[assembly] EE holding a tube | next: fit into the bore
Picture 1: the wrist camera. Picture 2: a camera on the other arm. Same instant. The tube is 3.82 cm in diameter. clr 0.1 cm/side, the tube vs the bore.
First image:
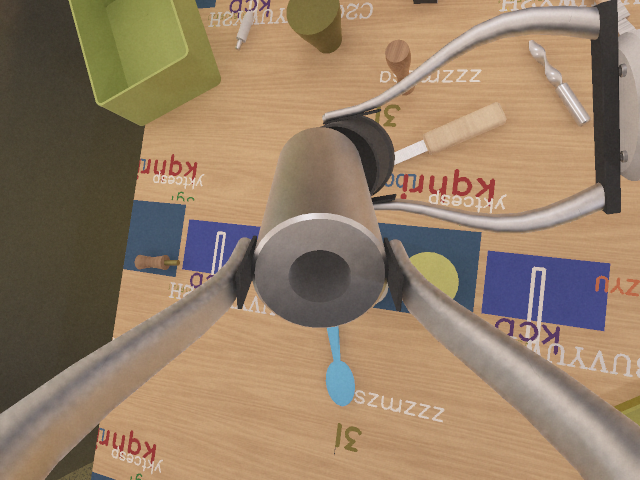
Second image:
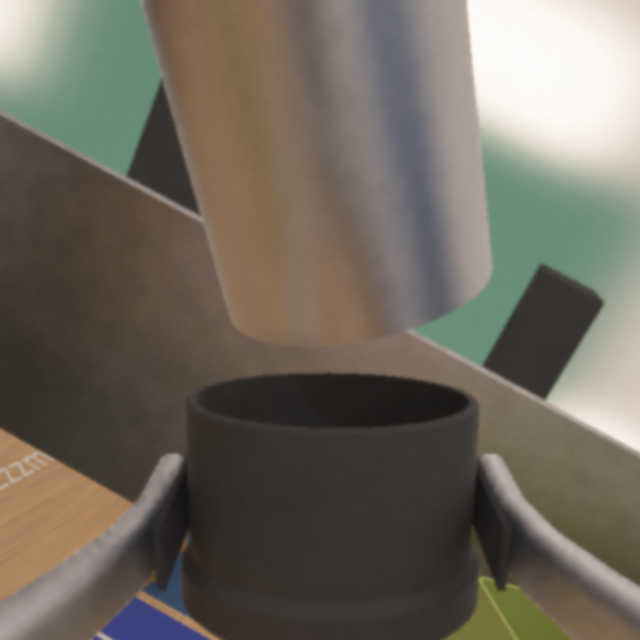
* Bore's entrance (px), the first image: (336, 168)
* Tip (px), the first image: (319, 169)
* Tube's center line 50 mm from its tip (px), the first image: (319, 217)
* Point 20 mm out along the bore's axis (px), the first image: (322, 177)
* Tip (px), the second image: (358, 284)
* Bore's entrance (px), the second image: (332, 396)
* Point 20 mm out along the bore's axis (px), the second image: (334, 256)
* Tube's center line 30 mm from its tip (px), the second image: (316, 60)
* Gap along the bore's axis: 16.0 mm
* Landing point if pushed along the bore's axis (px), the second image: (355, 393)
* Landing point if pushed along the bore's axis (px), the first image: (330, 162)
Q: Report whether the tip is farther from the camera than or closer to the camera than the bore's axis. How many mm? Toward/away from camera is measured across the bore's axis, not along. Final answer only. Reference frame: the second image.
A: Farther, 2.3 mm
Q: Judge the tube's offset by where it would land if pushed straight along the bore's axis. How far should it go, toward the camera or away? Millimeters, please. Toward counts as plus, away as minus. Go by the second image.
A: +2.3 mm
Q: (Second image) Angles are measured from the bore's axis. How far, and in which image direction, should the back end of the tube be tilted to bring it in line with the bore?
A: 11° to the right
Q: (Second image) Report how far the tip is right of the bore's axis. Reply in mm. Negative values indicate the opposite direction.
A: 3.5
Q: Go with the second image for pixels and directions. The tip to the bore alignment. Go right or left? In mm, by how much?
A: Left, 3.5 mm
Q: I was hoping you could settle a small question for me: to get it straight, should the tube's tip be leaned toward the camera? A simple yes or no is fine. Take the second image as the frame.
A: Yes
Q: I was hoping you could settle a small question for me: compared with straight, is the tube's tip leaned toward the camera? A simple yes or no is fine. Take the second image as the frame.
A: No
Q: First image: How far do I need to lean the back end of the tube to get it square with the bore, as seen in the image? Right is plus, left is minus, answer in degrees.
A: -20°
